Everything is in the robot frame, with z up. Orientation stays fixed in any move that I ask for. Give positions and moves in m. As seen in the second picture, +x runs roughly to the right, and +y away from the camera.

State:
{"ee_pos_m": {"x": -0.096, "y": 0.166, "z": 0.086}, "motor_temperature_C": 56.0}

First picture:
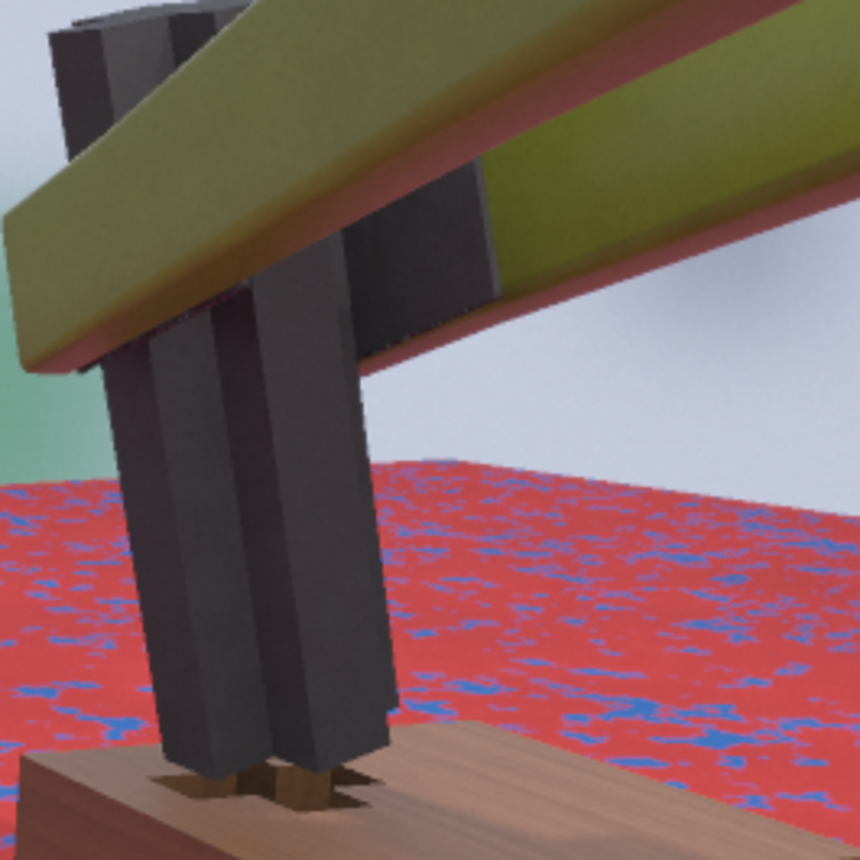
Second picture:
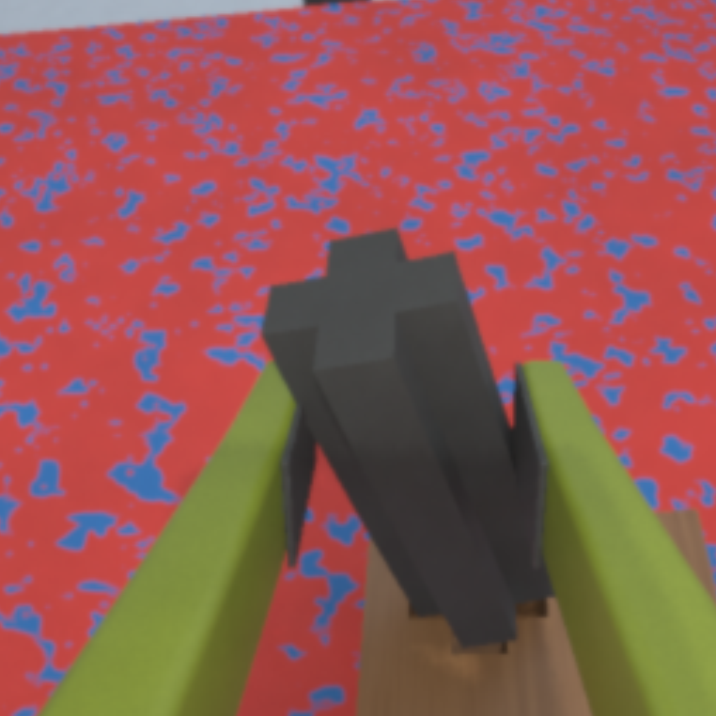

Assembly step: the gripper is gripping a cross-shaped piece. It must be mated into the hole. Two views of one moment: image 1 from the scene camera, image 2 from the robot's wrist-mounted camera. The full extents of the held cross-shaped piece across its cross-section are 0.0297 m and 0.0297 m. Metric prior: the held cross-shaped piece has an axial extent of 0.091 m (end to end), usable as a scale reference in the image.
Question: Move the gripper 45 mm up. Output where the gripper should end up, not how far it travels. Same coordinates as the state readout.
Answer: {"x": -0.096, "y": 0.166, "z": 0.131}
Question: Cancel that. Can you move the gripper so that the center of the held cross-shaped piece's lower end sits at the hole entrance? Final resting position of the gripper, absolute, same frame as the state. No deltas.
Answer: {"x": -0.097, "y": 0.167, "z": 0.080}
